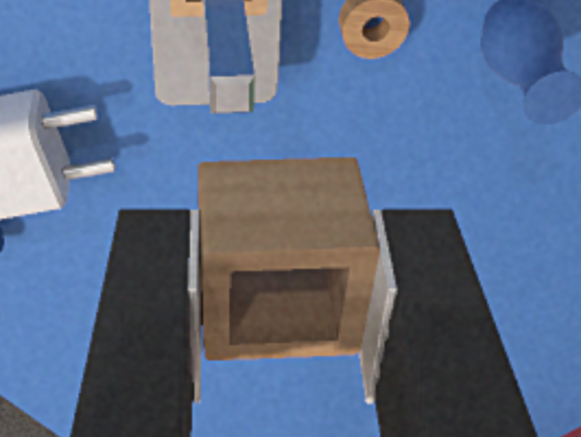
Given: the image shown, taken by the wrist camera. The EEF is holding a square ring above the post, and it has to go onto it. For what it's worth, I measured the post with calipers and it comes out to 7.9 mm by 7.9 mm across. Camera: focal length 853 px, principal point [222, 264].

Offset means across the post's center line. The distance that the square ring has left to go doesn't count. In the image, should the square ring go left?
Yes
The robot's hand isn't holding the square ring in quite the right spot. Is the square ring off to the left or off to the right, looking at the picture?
It's off to the right.
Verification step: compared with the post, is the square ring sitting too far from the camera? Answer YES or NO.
NO
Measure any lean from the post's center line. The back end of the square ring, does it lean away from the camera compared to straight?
Yes
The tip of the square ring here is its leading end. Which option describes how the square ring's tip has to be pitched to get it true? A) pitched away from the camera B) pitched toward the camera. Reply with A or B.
A
